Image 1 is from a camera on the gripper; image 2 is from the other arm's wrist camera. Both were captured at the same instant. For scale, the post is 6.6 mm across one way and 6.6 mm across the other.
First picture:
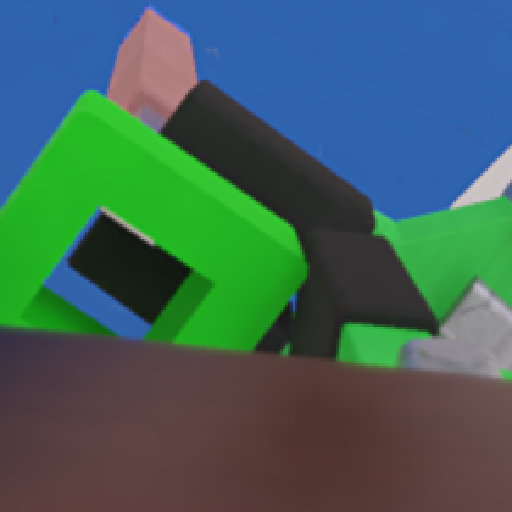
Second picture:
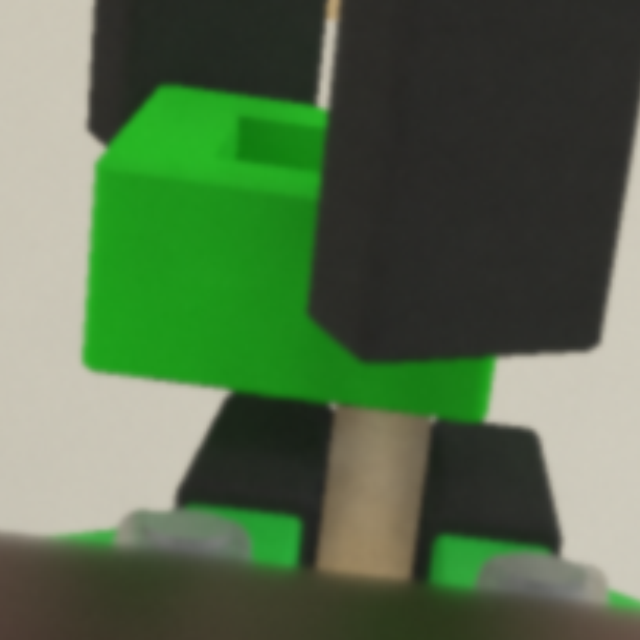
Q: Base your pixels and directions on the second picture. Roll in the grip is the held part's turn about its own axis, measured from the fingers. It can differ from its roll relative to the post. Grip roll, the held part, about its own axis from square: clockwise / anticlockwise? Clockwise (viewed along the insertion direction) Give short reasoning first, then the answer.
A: Across its leading end, its midline runs from (116, 307) to (485, 358)
Square in the fingers, that would run from (122, 340) to (464, 326)
So it's rolled about 29° clockwise
Answer: Clockwise
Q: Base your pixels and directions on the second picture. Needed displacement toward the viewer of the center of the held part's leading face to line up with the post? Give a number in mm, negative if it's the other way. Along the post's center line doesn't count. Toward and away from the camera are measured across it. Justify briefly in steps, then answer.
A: The second picture: leading end at (302, 333), post at (392, 344)
The first picture: leading end at (121, 261), post at (146, 203)
Let g be the gap along the axis, d the offset away from the second picture's camera, and s the offset to the right in the second picture
s ≈ -6.2 mm
In the second picture it looks 0.0 mm out along the axis: 0.94 g + 0.33 d + 0.01 s = 0.0
In the first picture it looks -2.2 mm across the axis (right is positive): -0.86 d + 0.51 s = -2.2
Solving: g = 0.5 mm, d = -1.1 mm
Answer: -1.1
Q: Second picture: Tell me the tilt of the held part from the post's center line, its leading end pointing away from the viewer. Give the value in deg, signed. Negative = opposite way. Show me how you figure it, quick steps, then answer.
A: If it were straight, the held part would be seen about 71° from end-on
It's seen about 71° from end-on
Its back end leans 71 - 71 = 0°
Answer: 0
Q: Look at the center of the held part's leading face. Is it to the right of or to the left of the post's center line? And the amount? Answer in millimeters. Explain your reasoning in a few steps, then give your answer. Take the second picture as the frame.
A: Leading end at (302, 333), post at (392, 344)
Gap along the axis ≈ 0.5 mm
Pushed straight on, it lands at (301, 339)
Its miss has a component of 90.8 px to the left
Scale that way ≈ 14.53 px/mm
Offset = 90.8 / 14.53 = 6.2 mm
Answer: Left, 6.2 mm
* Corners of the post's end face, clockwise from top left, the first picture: (140, 171), (178, 197), (151, 235), (113, 208)
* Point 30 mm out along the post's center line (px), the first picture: (141, 293)
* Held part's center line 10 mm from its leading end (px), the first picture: (118, 291)
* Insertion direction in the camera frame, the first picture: [-0.05, -0.21, 0.98]
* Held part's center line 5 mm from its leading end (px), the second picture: (310, 263)
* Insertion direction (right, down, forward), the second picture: [-0.14, 0.93, 0.35]
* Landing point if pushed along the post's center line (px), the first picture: (121, 260)
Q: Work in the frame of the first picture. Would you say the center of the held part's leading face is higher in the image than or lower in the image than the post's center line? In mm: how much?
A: Lower, 5.8 mm
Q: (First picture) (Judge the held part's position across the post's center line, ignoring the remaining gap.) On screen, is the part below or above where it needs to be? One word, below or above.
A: below
